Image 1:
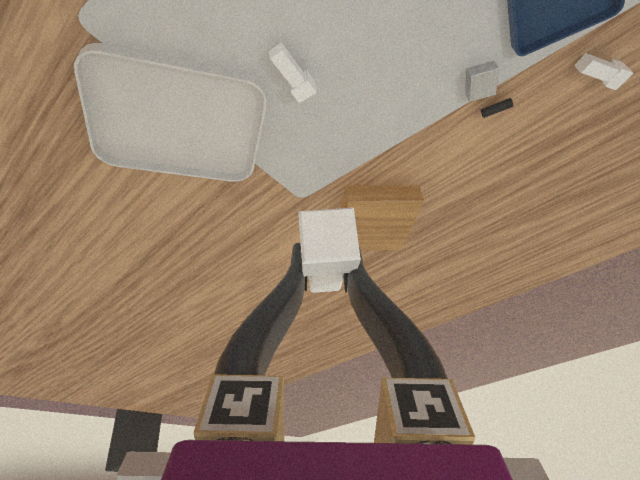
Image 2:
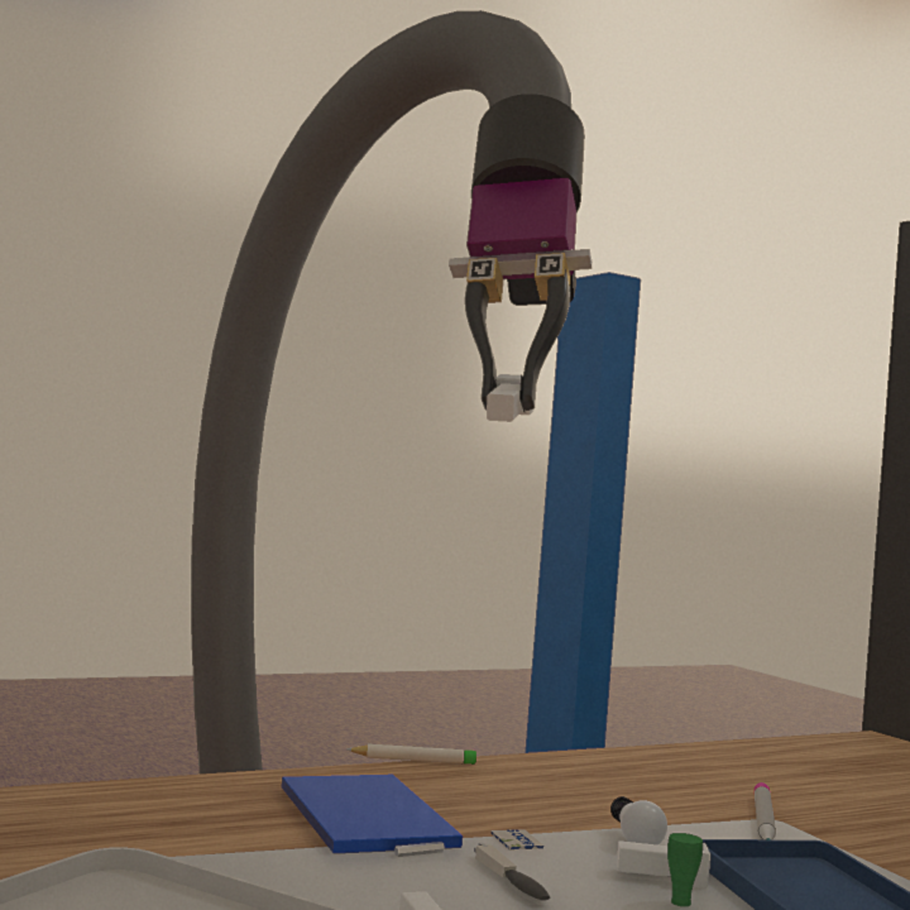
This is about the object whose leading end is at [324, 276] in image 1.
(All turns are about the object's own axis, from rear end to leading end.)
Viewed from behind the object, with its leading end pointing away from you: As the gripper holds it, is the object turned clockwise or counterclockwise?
Counterclockwise
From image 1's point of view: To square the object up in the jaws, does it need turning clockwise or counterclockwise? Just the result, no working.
Clockwise
